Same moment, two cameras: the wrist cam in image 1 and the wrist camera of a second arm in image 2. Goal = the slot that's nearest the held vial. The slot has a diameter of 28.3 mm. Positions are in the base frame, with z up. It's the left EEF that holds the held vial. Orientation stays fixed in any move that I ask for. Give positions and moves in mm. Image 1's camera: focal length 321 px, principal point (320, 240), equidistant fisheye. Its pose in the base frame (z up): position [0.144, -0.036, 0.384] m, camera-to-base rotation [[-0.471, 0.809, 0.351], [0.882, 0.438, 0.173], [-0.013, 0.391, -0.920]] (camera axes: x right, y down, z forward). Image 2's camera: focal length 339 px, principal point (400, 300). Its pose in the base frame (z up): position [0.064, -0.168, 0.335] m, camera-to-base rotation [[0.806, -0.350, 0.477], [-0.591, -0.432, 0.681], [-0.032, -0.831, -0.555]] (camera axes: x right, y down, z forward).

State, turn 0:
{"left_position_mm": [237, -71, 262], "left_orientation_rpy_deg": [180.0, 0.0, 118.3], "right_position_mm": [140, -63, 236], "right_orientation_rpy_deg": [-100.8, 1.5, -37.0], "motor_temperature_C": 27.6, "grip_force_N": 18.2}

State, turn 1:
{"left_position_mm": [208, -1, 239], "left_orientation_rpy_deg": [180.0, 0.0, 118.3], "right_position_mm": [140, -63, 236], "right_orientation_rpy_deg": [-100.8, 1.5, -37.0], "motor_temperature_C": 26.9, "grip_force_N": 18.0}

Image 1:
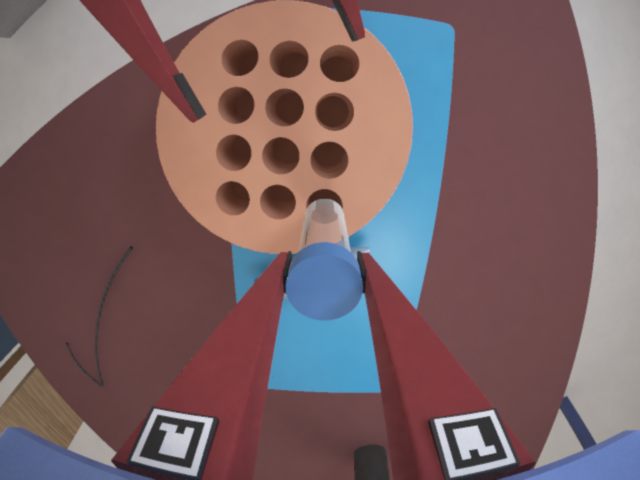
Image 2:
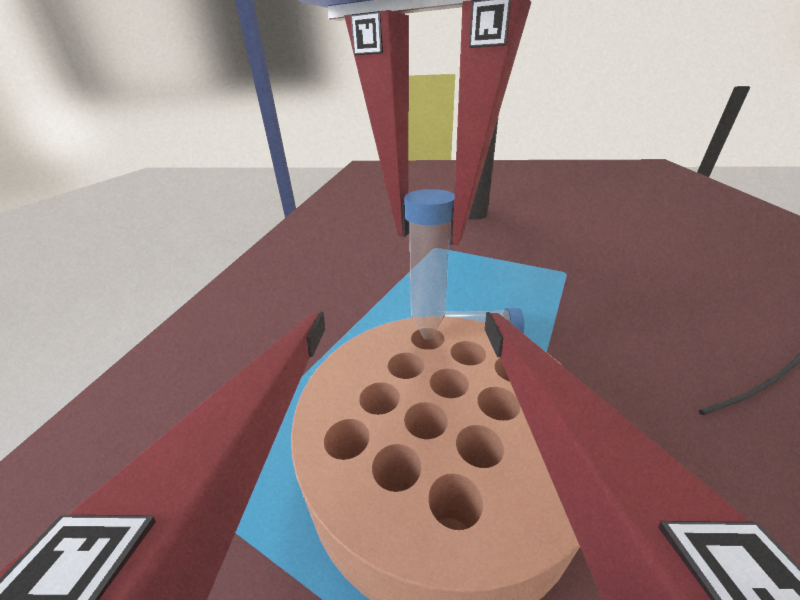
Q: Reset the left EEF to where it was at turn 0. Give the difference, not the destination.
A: [29, -70, 23]
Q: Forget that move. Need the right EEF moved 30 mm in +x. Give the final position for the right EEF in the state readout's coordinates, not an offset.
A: [170, -63, 236]
